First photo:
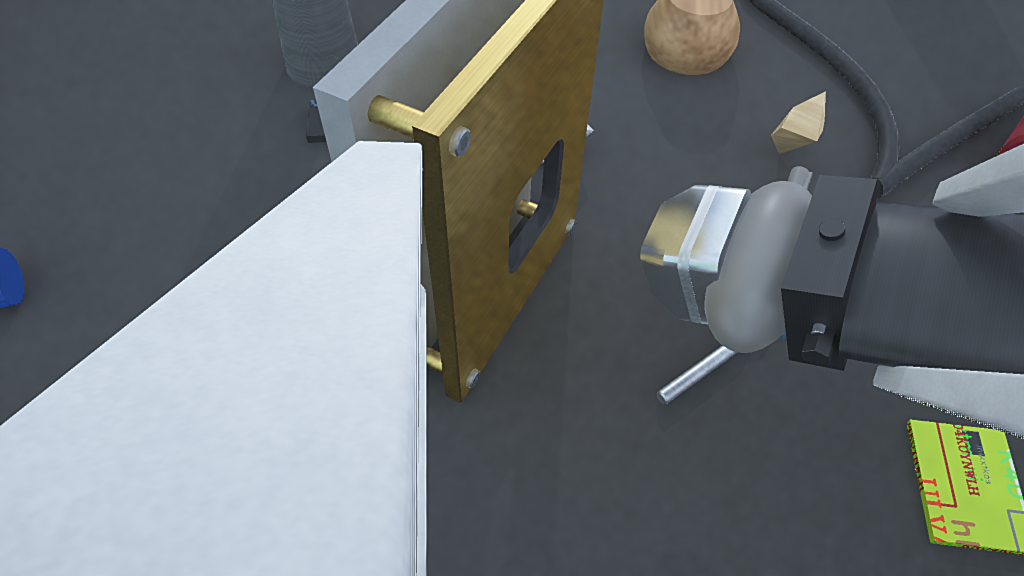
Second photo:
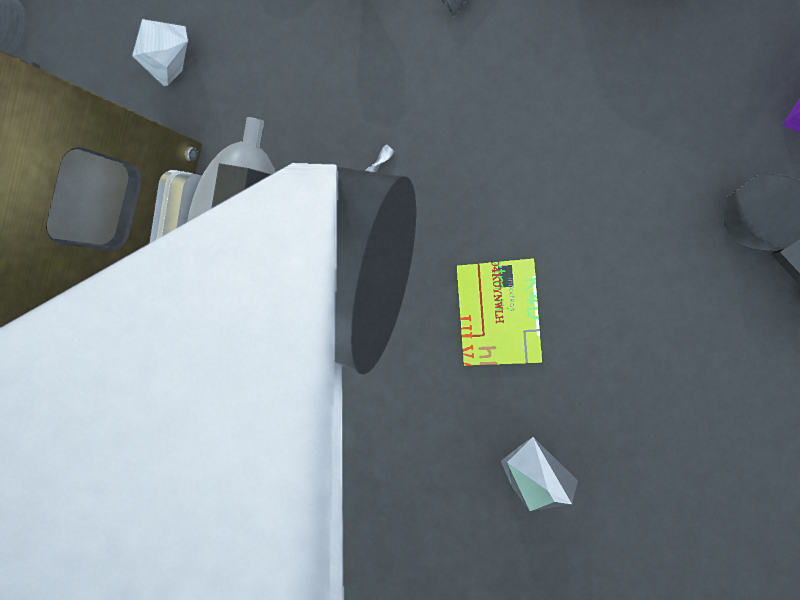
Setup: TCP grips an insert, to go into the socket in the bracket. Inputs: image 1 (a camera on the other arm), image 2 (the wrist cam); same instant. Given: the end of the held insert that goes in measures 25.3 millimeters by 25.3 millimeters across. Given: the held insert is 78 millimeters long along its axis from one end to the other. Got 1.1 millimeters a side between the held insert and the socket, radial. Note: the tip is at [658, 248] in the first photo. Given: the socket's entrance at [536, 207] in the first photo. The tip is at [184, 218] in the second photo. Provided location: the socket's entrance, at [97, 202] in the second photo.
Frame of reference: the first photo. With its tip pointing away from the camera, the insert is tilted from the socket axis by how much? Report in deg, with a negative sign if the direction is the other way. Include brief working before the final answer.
If it were straight, the insert would be seen about 84° from end-on
It's seen about 69° from end-on
Its tail end leans 84 - 69 = 15° toward the camera, so its tip points away from the camera
Answer: 15

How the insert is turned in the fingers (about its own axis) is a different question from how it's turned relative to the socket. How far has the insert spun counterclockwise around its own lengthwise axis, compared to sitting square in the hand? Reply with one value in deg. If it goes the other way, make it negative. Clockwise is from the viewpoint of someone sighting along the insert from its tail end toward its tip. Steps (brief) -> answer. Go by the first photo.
Across its tip, its midline runs from [646, 276] to [671, 222]
Square in the fingers, that would run from [650, 284] to [667, 214]
So it's rolled about 24° clockwise
Answer: -24

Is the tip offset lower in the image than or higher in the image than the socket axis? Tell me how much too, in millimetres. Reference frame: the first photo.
higher, 2.0 mm

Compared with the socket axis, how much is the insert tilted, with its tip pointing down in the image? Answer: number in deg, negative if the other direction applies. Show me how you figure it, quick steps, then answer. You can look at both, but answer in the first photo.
Tip at [658, 248]
50 mm back along its center line: [884, 279]
If it were straight, that would be at [865, 332]
The difference has a component of 54.4 px up in the image
At about 4.66 px/mm, that's 54.4 / 4.66 = 11.7 mm
Its tail end leans asin(11.7 / 50) = 14° that way, so its tip points down in the image
Answer: 14

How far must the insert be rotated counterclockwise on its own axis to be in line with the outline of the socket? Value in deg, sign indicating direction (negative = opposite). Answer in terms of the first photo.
-5

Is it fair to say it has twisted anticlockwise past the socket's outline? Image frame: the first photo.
Yes

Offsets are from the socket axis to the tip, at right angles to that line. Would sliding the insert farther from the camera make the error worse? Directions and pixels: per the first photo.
Yes

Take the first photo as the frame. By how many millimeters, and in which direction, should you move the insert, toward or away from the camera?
2.4 mm toward the camera

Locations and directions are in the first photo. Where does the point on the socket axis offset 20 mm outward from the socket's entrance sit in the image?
[608, 237]

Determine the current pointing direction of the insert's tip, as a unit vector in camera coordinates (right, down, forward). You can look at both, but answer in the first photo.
[-0.84, -0.15, 0.52]

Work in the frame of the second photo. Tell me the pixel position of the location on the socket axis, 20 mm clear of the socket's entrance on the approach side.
[148, 218]

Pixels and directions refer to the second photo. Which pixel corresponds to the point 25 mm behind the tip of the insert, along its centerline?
[233, 232]

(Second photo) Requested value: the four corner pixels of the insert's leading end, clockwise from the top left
[159, 181], [216, 193], [207, 251], [149, 244]

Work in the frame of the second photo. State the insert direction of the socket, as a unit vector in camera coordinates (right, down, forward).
[-0.92, -0.29, 0.28]

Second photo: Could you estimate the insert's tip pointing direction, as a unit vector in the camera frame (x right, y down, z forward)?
[-0.77, -0.25, 0.59]

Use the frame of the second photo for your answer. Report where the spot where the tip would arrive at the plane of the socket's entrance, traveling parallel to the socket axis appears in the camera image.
[101, 192]

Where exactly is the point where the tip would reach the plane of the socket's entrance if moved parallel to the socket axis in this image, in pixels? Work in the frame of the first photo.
[541, 201]

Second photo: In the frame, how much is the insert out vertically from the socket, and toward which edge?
3.1 mm, toward the top edge

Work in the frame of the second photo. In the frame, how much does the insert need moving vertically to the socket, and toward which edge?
3.1 mm, toward the bottom edge
